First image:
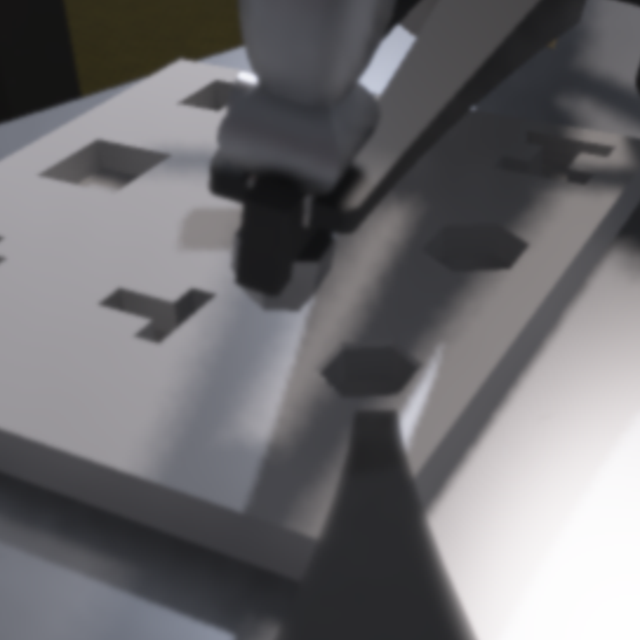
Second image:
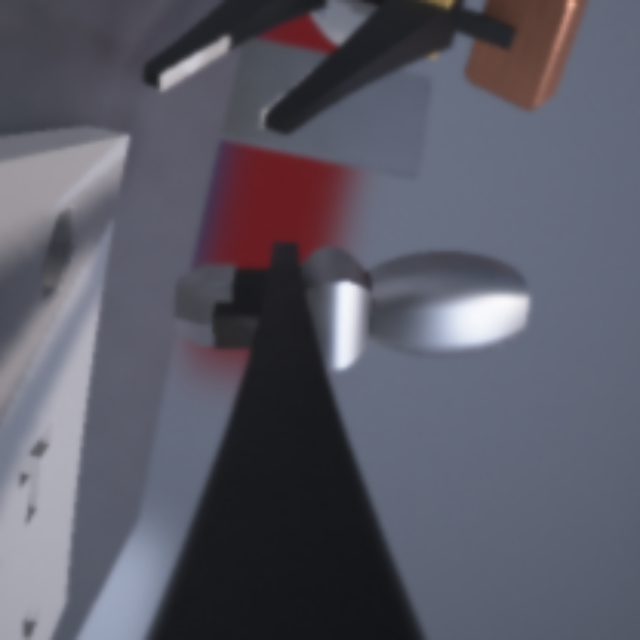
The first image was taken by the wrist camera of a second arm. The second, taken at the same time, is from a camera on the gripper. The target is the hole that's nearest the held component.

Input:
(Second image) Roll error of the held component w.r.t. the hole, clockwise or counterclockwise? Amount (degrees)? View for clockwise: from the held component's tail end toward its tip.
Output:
Counterclockwise, 9°
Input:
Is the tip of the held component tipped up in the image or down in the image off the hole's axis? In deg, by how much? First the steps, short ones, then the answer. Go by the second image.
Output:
Tip at (178, 305)
50 mm back along its center line: (448, 303)
If it were straight, that would be at (439, 354)
The difference has a component of 51.7 px up in the image
At about 5.27 px/mm, that's 51.7 / 5.27 = 9.8 mm
Its tail end leans asin(9.8 / 50) = 11° that way, so its tip points down in the image
So: Down, 11°
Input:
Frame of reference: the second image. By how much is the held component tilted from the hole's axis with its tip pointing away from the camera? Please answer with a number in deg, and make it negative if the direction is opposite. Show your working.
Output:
If it were straight, the held component would be seen about 85° from end-on
It's seen about 81° from end-on
Its tail end leans 85 - 81 = 4° towards the camera, so its tip points away from the camera
So: +4
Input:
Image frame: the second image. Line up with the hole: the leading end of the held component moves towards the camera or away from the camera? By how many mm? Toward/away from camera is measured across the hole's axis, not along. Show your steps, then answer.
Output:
The second image: tip at (178, 305), hole at (59, 255)
The first image: tip at (278, 292), hole at (369, 368)
Let g be the gap along the axis, d the offset away from the second image's camera, and s the offset downward in the second image
s ≈ 3.7 mm
In the second image it looks 23.2 mm out along the axis: 0.96 g + 0.26 d = 23.2
In the first image it looks -13.3 mm across the axis (right is positive): -0.72 d - 0.7 s = -13.3
Solving: g = 20.1 mm, d = 14.9 mm
So: Towards, 14.9 mm
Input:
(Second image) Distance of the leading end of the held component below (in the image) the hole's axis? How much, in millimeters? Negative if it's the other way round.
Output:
+3.7
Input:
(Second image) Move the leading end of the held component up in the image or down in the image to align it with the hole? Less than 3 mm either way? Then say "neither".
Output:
Up
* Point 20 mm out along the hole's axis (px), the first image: (365, 263)
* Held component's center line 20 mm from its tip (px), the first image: (293, 179)
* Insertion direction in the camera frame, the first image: [0.02, 0.81, 0.58]
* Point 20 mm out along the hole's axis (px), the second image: (175, 282)
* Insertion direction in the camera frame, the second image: [-0.98, -0.21, -0.03]
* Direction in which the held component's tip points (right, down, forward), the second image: [-1.00, 0.00, 0.00]
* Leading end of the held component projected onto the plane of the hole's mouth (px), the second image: (75, 280)
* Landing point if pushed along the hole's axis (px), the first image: (287, 398)
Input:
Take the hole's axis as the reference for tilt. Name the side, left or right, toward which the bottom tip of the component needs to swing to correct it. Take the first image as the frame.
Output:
right
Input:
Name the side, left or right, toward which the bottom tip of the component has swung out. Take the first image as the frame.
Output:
left
